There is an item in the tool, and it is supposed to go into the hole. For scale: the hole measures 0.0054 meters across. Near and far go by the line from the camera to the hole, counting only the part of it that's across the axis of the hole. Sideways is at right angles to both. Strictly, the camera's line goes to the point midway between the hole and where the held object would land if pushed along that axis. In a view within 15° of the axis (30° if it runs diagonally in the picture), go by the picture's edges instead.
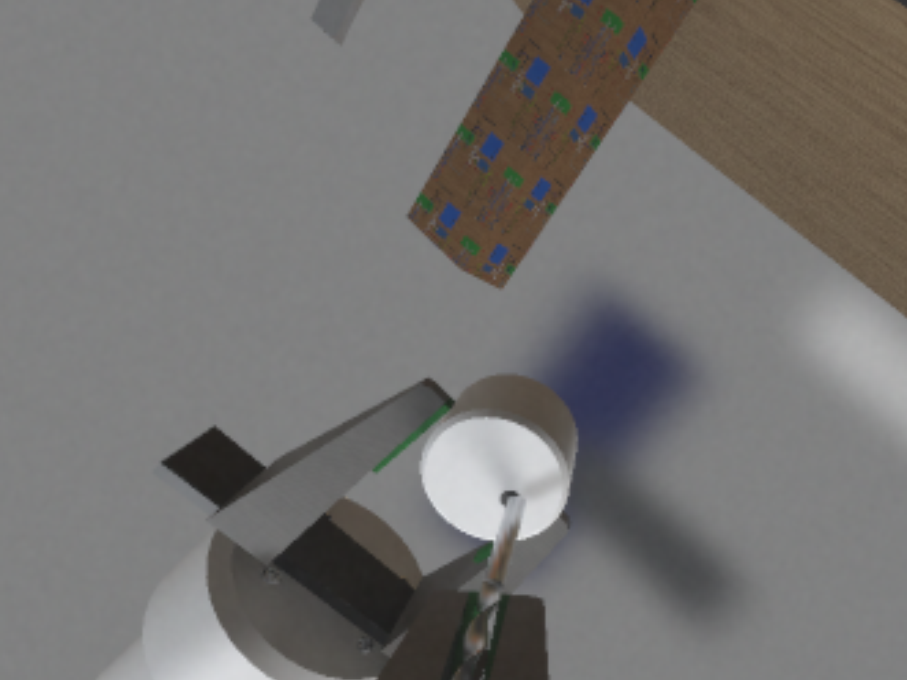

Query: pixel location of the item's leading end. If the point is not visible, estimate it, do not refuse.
(517, 502)
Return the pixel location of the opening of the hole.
(510, 499)
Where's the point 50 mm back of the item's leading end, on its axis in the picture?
(468, 668)
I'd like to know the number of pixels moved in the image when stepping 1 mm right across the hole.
4.1
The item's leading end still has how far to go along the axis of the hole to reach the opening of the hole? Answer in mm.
2.1 mm
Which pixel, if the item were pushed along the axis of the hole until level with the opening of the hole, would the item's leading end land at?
(518, 498)
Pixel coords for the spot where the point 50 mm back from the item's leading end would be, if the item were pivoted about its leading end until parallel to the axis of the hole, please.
(469, 645)
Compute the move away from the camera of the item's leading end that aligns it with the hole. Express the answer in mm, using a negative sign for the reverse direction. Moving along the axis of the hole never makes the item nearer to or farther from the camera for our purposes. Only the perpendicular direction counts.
1.2
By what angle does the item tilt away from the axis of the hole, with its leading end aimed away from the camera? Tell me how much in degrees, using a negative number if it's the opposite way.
-7
